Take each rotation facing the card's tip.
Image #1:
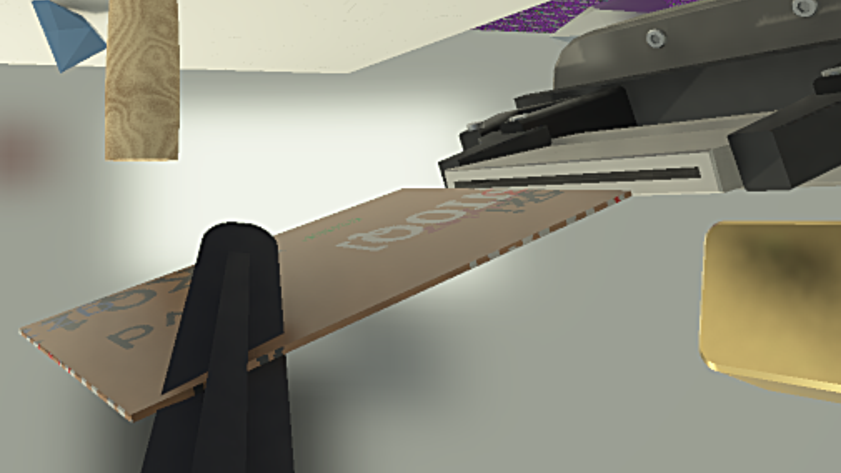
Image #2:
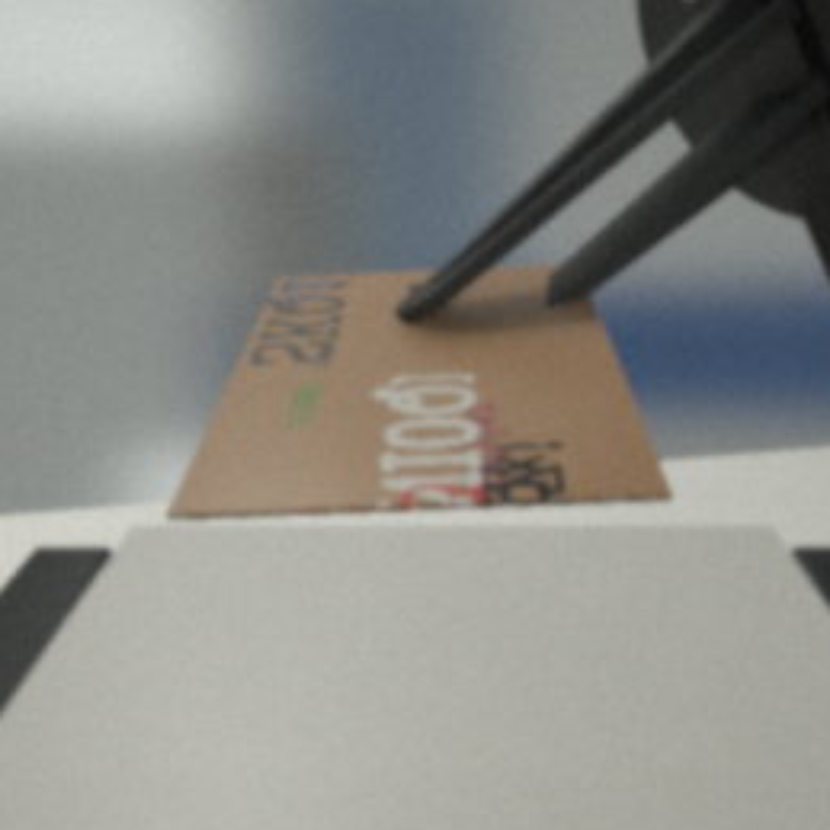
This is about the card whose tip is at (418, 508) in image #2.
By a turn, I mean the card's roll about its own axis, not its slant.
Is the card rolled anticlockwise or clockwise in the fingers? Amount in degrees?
30° clockwise
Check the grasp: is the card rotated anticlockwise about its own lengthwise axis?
no
